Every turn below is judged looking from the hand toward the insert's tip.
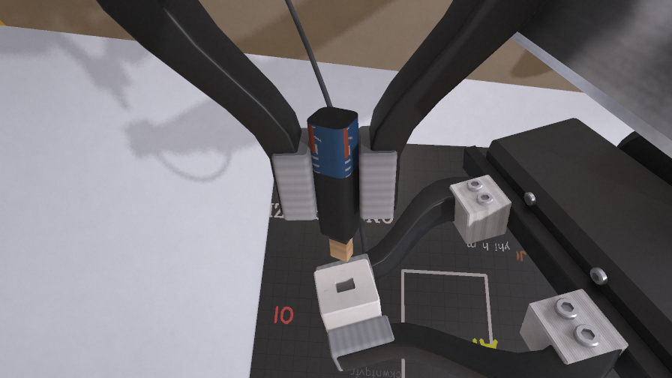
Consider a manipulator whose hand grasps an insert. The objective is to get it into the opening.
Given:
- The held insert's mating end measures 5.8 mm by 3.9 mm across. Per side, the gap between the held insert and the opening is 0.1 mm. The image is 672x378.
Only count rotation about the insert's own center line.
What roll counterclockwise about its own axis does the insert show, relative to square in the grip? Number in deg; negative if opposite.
-26
